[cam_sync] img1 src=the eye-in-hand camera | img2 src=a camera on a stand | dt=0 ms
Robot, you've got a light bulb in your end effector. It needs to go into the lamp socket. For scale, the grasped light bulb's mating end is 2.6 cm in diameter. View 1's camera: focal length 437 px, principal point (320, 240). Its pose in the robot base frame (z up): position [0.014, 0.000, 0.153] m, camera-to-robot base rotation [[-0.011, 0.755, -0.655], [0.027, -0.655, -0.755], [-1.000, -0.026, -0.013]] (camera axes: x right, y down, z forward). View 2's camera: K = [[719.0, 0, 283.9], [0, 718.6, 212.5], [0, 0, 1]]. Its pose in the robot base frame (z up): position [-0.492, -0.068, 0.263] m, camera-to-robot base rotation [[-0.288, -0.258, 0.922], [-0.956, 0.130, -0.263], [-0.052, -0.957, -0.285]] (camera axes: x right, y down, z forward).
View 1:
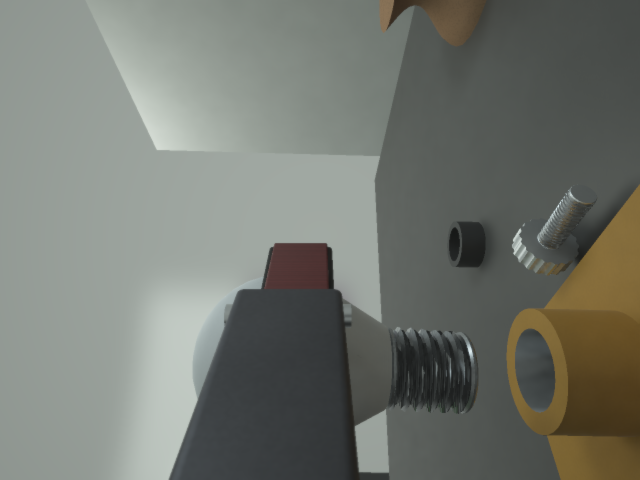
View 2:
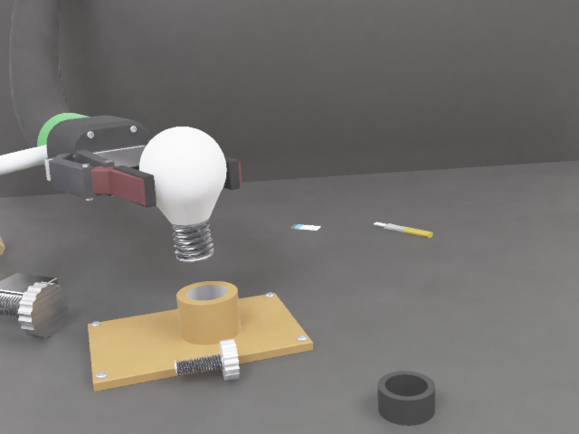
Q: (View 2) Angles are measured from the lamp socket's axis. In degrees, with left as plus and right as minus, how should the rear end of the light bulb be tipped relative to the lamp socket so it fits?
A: -2°

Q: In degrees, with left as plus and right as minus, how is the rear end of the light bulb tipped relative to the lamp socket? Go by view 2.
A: +2°

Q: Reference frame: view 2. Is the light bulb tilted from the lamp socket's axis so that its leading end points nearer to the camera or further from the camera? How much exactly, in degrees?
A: Further, 1°

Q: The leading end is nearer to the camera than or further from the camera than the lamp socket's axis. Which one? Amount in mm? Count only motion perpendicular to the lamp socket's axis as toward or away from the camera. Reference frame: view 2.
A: Further, 3.0 mm

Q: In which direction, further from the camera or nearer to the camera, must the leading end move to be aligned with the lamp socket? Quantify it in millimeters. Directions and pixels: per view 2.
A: Nearer, 3.0 mm

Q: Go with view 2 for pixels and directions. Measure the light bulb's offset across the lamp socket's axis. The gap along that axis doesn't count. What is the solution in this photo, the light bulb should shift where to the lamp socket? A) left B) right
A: B

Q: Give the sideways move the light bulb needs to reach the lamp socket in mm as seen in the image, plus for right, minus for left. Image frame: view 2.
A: +5.6 mm
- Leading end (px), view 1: (463, 371)
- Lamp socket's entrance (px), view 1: (533, 369)
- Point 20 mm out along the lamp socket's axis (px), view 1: (474, 367)
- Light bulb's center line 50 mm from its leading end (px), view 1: (308, 362)
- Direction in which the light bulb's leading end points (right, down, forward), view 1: [1.00, 0.07, 0.04]
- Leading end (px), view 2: (195, 255)
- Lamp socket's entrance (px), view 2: (207, 292)
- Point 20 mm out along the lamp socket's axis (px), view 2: (204, 264)
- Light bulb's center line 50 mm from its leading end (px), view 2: (184, 182)
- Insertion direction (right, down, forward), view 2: [0.05, 0.96, 0.28]
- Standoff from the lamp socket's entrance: 25.6 mm
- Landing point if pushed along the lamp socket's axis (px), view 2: (198, 291)
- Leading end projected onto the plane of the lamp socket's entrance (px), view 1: (543, 373)
